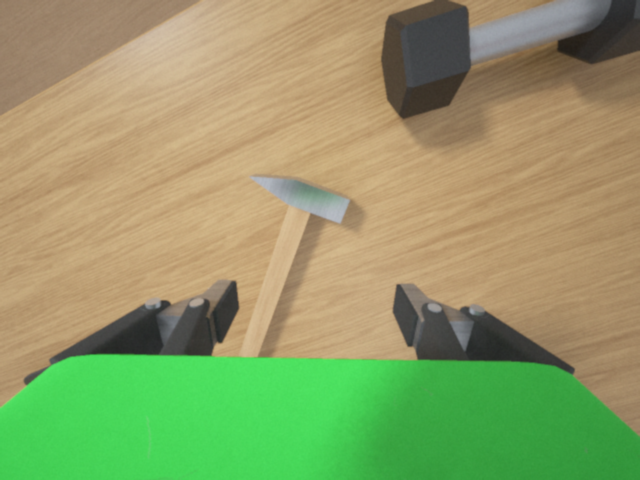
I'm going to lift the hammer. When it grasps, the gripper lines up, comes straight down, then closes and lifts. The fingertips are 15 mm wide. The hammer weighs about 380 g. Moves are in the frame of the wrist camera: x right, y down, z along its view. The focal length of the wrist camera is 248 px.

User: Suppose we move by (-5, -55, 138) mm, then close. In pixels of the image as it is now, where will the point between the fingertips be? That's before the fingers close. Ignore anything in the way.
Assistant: (312, 209)

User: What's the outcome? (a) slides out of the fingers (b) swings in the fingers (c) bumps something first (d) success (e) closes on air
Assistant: d

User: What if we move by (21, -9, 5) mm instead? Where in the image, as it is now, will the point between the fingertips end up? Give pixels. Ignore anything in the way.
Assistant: (361, 275)

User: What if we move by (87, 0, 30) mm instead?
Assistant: (472, 284)
